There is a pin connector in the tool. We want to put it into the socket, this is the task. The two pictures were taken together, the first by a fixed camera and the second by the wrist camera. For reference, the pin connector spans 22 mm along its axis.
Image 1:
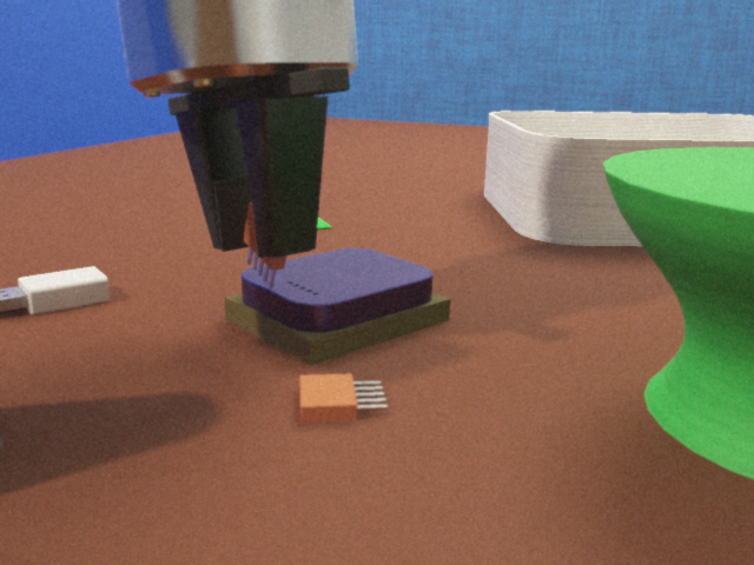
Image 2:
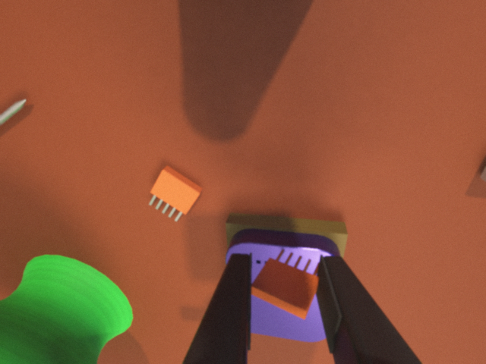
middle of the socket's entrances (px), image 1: x=302, y=288
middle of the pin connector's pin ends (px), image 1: x=259, y=275
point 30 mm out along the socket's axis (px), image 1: x=301, y=196
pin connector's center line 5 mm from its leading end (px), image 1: x=261, y=262
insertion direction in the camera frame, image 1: [-0.02, 0.95, 0.31]
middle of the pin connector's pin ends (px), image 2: x=300, y=256
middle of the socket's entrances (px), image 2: x=266, y=262
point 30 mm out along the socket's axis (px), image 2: x=256, y=333
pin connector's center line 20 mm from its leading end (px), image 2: x=279, y=296
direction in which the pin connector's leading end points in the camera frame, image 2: [0.50, -0.42, 0.76]
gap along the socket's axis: 2.6 mm
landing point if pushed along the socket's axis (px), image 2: x=300, y=251
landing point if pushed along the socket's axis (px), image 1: x=259, y=282

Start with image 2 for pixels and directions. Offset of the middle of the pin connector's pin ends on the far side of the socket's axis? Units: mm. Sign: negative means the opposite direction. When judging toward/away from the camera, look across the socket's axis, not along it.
-8.0

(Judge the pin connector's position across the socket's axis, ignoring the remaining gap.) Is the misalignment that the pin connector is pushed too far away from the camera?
No

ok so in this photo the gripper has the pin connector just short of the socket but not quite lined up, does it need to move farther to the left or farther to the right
farther to the left

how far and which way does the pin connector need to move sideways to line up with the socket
12.9 mm left

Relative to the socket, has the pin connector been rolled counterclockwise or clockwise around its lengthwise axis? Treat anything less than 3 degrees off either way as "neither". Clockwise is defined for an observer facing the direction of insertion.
neither

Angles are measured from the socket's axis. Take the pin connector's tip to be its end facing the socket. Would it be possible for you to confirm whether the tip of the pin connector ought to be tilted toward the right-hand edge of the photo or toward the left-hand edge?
It ought to be tilted toward the left-hand edge.

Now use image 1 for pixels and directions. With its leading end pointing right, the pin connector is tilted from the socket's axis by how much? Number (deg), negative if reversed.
-11

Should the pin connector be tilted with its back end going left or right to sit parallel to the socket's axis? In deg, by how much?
left, 11 degrees
